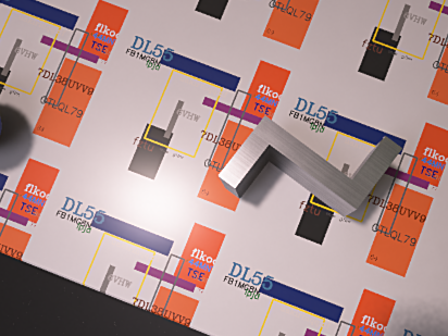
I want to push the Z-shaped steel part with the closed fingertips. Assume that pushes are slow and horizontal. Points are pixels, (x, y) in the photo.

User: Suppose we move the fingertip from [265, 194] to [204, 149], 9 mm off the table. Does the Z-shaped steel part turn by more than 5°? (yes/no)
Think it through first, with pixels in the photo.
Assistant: In the photo, it goes mostly left.
The center of mass is at [307, 169]. Projected to the push's height, it's at [305, 173].
The push's line passes below the center of mass.
Pushing left, below the center of mass, turns it clockwise.
Answer: yes
